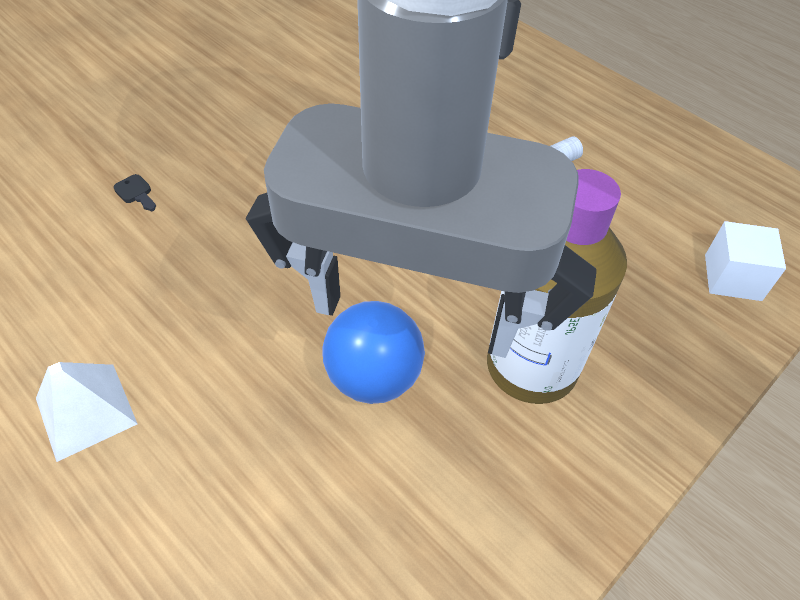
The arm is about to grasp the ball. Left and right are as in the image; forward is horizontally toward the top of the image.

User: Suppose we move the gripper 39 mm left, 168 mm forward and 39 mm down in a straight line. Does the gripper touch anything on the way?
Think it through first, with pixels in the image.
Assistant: Path of the gripper's tip: (412, 324) to (350, 151)
Height above the table: 103 mm to 64 mm
Nothing is in the way.
Answer: No
